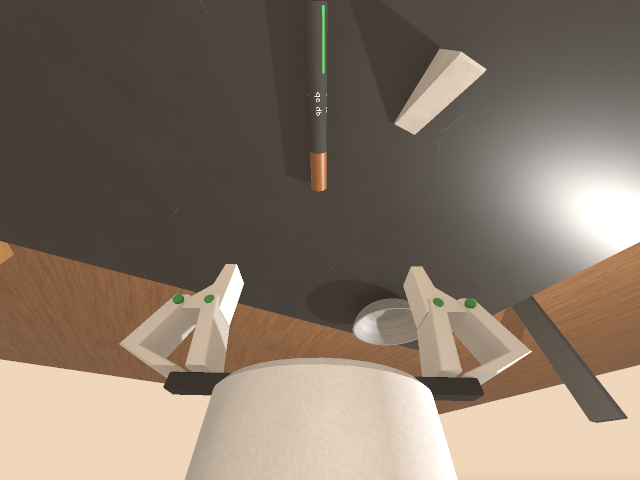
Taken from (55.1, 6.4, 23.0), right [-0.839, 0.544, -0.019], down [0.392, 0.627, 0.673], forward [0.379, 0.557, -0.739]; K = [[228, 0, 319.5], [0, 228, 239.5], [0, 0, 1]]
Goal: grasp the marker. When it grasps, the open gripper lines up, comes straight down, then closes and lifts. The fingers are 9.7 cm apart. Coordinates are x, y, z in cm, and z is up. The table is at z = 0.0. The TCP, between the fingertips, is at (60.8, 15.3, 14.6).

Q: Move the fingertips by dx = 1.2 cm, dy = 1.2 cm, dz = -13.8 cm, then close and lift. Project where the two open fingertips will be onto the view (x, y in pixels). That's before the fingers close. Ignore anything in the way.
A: (276, 183) and (366, 184)

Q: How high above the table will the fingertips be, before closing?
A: 0.7 cm

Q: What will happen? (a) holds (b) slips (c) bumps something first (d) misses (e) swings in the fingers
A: a
